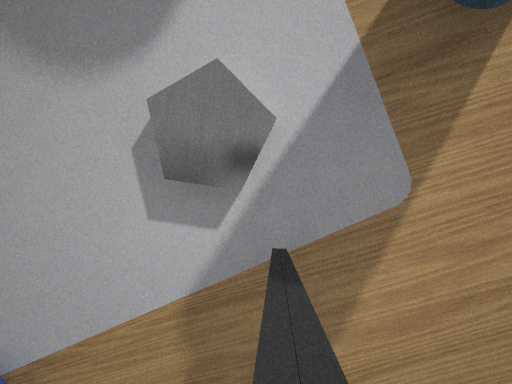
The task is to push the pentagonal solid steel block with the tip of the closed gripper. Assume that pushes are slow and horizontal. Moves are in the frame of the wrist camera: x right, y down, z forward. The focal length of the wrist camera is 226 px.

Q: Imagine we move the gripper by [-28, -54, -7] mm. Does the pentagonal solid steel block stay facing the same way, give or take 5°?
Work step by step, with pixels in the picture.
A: The push goes from [278, 258] to [224, 156].
In the picture, it goes mostly up.
The center of mass is at [211, 131].
The push's line passes through the center of mass.
Pushing up, through the center of mass, slides it with almost no turn.
Answer: Yes

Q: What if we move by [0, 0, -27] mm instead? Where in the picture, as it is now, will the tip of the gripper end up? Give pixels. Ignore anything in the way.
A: [284, 277]

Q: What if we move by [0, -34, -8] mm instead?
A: [280, 195]

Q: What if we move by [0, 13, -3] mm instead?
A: [279, 284]

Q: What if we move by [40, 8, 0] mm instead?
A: [351, 273]
